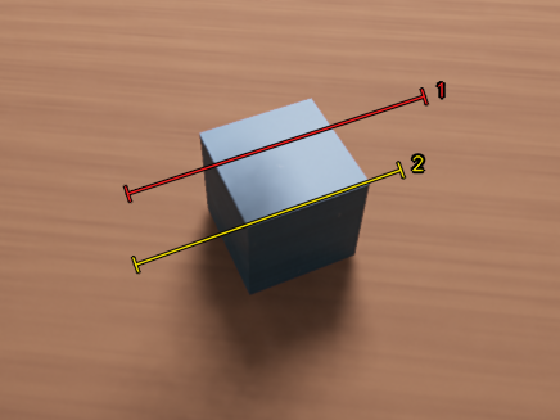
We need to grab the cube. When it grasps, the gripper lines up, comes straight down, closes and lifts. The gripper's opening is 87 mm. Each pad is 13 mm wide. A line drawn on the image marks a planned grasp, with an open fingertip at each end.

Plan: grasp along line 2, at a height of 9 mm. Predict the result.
It's held firmly, and lifts cleanly.
